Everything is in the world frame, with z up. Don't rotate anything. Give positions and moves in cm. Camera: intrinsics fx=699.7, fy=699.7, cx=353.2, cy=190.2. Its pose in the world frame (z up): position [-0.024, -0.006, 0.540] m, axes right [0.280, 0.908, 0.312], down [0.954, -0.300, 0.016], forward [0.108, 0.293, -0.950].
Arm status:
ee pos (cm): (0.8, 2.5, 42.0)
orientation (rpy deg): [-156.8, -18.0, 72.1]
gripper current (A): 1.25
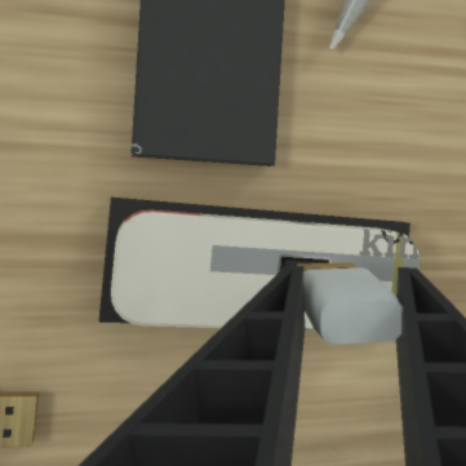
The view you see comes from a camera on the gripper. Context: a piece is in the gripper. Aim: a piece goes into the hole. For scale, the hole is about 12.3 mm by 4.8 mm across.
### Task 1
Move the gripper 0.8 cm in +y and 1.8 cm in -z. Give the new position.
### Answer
(0.8, 3.3, 40.2)
